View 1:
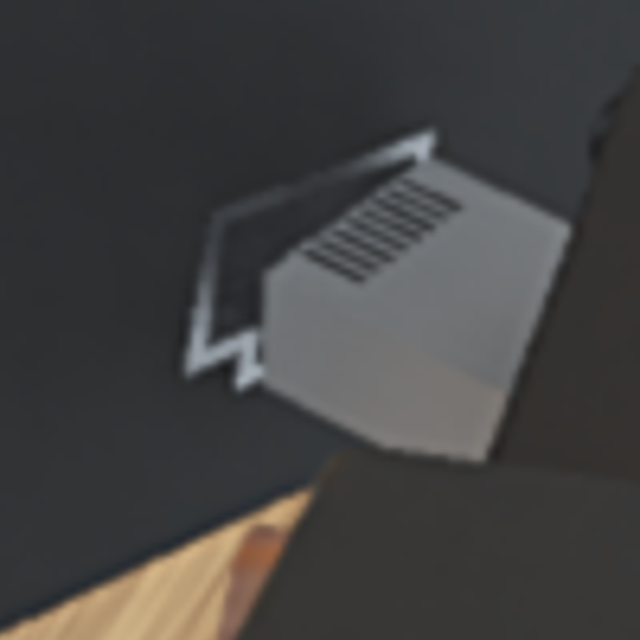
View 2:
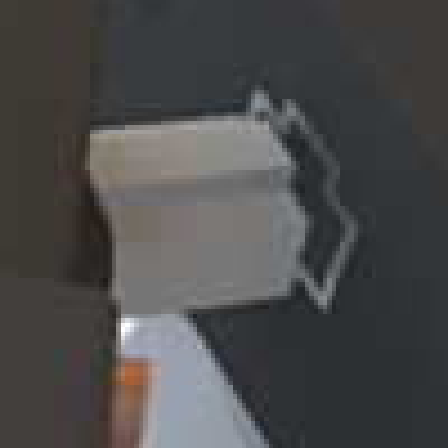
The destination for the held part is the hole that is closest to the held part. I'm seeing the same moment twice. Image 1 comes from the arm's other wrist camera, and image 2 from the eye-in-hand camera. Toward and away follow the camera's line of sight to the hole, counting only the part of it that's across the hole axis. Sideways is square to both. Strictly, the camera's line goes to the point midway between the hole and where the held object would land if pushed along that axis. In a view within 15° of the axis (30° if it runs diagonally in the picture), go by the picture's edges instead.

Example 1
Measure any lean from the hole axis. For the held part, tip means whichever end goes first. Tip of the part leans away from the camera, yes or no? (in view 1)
No

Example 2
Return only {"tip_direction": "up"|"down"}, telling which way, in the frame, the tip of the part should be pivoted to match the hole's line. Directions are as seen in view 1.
{"tip_direction": "up"}

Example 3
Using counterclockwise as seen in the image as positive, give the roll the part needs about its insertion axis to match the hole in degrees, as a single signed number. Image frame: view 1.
-8

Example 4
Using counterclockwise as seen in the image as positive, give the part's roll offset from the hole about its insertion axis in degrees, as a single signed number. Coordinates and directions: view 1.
8

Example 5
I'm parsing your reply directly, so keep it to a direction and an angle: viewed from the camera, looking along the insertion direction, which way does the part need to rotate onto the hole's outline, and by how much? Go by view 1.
clockwise 8°
